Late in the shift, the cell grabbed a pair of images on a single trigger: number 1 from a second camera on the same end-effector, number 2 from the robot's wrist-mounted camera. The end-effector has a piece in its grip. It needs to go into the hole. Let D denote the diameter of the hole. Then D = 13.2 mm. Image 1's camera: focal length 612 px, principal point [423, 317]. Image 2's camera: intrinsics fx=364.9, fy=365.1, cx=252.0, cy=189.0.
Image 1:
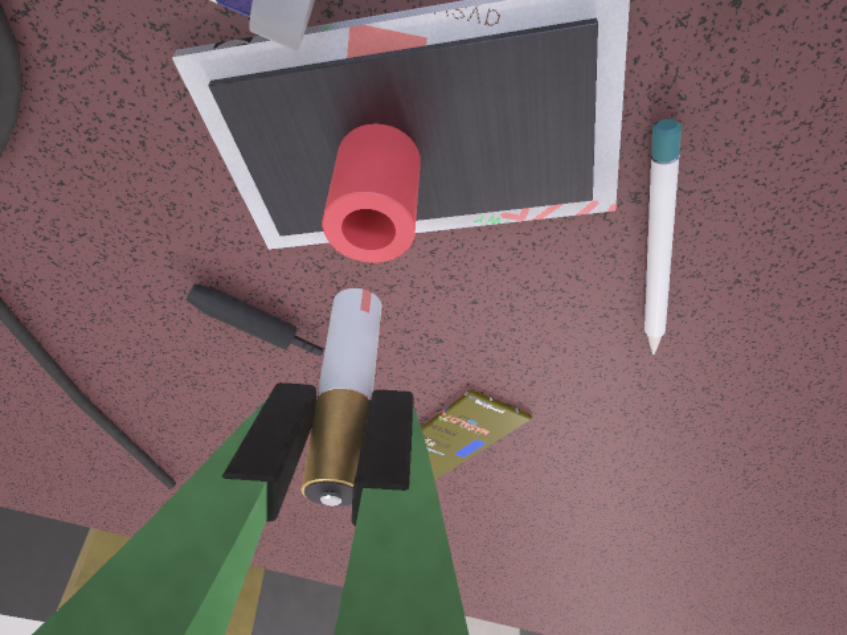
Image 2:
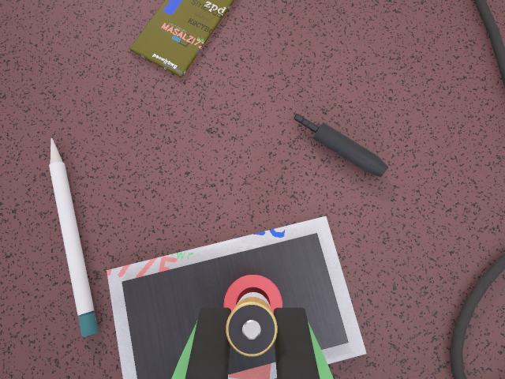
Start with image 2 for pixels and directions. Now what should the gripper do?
It's lined up and straight, so guide it straight in.

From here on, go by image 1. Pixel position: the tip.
[357, 303]

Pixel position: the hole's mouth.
[368, 230]

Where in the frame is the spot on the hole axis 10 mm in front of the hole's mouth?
[364, 258]

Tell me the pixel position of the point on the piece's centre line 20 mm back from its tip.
[347, 379]

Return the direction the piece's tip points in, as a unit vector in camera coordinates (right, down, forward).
[0.03, -0.76, 0.65]

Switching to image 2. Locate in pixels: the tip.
[253, 309]

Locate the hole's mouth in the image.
[253, 304]

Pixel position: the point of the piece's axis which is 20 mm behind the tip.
[252, 316]

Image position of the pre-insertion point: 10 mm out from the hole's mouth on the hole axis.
[253, 307]

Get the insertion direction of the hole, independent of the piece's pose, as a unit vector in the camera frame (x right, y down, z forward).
[0.00, 0.23, 0.97]

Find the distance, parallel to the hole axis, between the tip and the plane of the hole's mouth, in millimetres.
23.4 mm

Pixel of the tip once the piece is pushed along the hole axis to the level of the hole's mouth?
[253, 303]

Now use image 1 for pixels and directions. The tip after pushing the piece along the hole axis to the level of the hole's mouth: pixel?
[368, 231]

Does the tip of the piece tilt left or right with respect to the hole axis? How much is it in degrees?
0.6° left

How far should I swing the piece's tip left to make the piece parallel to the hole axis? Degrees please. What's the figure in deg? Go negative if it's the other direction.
-0.6
